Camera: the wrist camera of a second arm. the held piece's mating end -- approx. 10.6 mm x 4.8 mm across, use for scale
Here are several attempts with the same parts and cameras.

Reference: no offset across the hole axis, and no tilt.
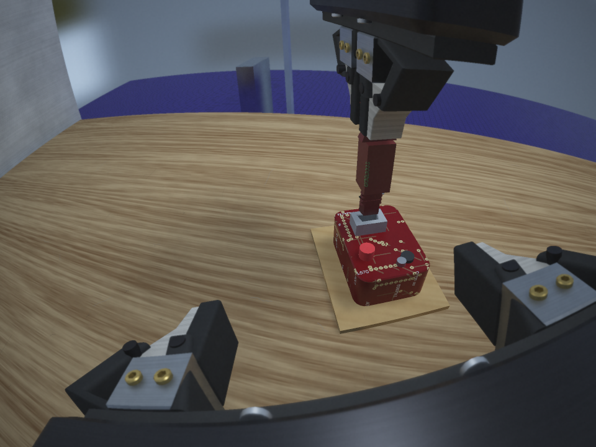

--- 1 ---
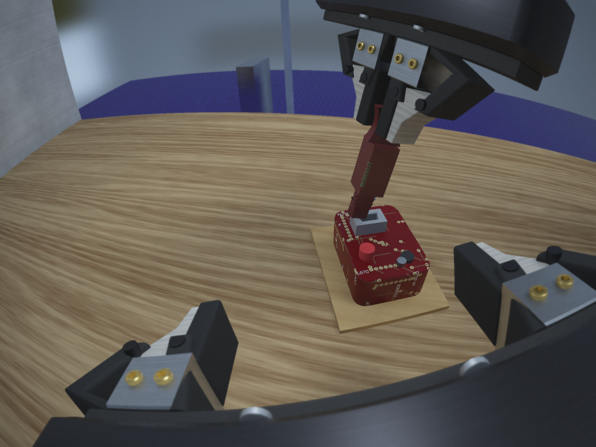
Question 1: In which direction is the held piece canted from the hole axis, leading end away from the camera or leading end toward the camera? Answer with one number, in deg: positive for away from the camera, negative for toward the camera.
-7
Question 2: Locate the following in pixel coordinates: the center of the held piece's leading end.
(357, 215)
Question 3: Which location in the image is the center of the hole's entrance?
(368, 216)
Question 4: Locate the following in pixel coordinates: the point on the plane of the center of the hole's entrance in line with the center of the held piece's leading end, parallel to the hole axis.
(357, 217)

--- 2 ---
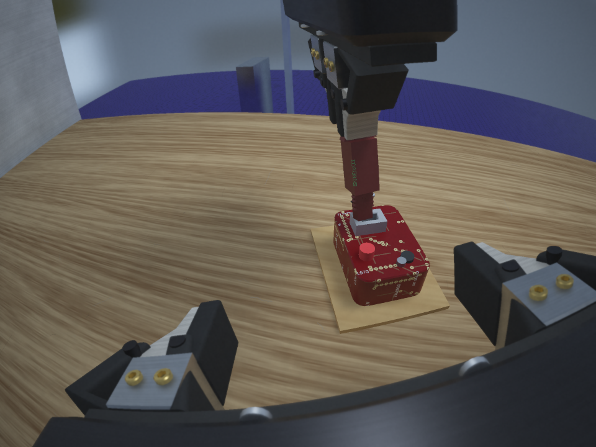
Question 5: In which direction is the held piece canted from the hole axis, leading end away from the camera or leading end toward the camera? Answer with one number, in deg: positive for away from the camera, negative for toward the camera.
-12
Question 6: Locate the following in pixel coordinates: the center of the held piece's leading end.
(363, 217)
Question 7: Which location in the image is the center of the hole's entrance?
(368, 216)
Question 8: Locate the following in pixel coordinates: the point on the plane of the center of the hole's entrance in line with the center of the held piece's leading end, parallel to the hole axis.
(363, 219)
